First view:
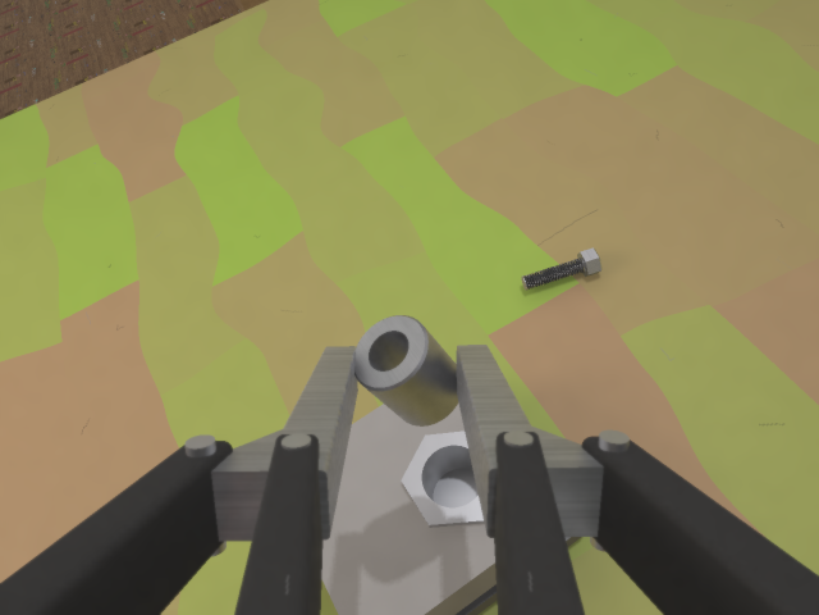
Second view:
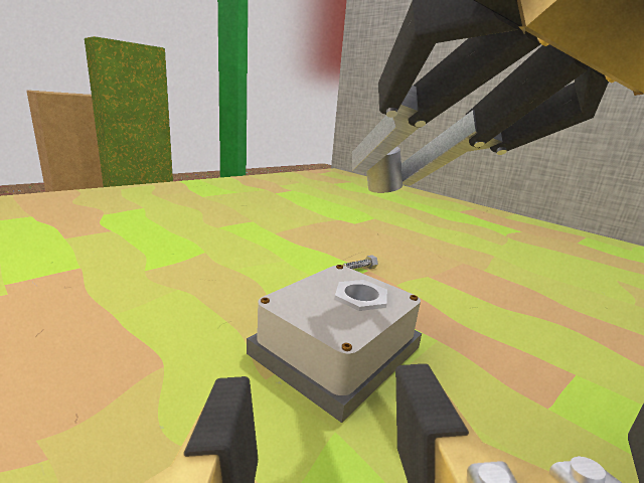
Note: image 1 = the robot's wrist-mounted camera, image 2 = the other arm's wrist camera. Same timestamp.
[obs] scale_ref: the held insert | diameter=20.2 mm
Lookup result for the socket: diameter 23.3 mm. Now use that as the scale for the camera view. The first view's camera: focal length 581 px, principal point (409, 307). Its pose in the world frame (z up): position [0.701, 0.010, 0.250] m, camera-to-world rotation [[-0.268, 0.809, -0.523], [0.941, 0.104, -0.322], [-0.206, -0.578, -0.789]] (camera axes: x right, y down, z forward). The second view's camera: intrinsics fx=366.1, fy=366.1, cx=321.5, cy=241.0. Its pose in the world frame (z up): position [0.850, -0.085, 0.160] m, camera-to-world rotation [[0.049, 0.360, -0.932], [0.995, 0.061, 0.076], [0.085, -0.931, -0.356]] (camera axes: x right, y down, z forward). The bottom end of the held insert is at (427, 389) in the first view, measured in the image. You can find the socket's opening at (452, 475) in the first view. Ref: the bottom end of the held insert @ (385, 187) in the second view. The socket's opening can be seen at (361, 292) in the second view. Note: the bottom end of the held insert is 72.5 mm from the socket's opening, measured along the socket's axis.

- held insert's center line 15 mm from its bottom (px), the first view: (402, 364)
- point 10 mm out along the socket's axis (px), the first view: (448, 465)
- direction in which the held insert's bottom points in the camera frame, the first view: [0.44, 0.52, 0.73]
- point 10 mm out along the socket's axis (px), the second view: (363, 278)
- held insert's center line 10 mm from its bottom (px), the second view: (383, 170)
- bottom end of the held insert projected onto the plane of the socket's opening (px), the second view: (369, 294)
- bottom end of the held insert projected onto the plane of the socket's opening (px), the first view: (464, 483)
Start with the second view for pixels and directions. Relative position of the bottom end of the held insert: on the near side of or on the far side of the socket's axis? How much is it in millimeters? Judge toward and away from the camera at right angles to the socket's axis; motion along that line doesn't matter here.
1.0 mm to the near side
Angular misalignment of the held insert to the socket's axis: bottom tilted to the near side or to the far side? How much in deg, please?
8° to the far side
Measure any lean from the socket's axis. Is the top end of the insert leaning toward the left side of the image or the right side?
Left side
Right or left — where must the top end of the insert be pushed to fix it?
It must be pushed to the right.
